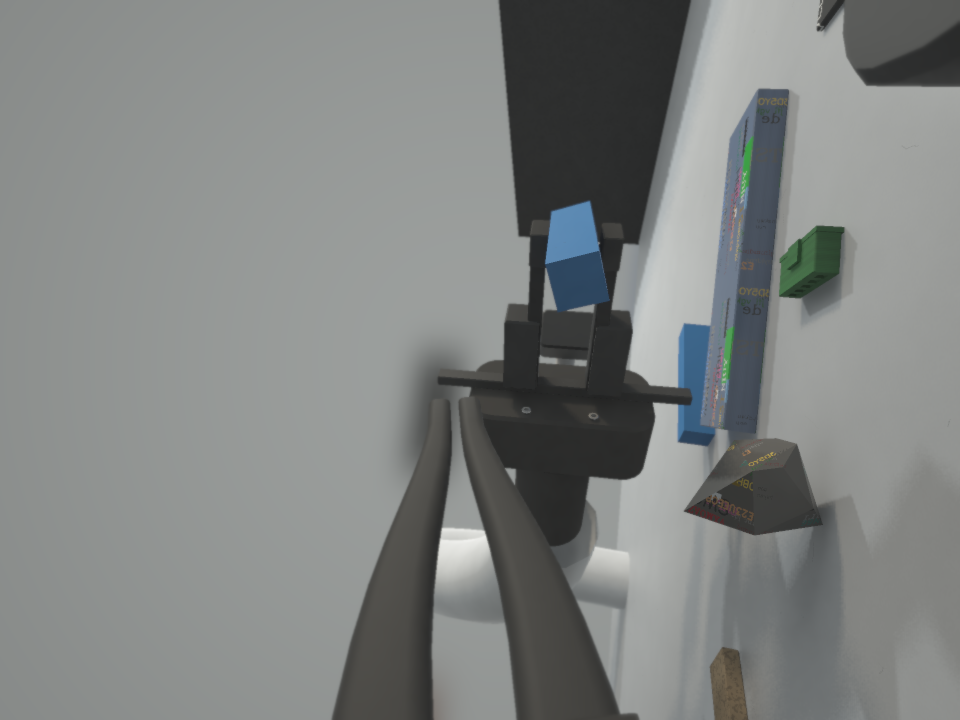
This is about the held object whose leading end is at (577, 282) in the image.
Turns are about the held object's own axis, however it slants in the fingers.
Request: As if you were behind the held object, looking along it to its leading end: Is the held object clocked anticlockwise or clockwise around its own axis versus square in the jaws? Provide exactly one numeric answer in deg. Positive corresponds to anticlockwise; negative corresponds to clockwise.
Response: -18
